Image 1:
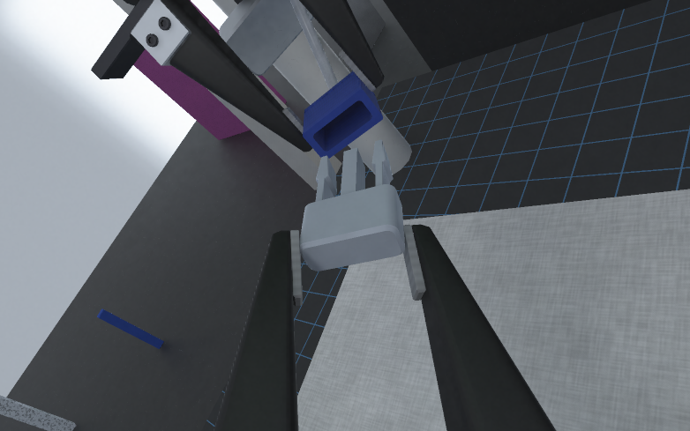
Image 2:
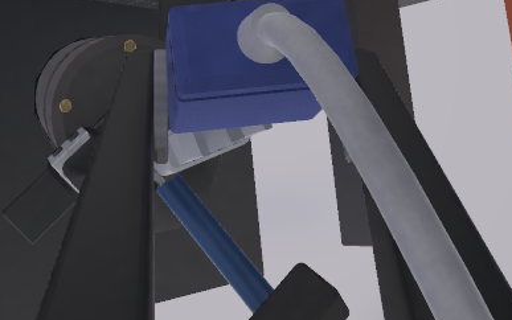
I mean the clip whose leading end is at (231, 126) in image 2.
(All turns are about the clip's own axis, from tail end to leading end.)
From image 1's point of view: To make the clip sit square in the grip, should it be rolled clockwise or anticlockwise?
clockwise
